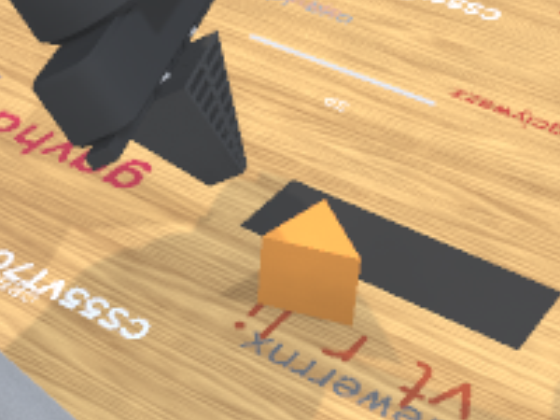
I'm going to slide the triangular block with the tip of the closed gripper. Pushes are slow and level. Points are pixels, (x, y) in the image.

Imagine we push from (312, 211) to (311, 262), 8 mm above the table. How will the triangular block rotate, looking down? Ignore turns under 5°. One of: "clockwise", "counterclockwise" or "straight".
clockwise
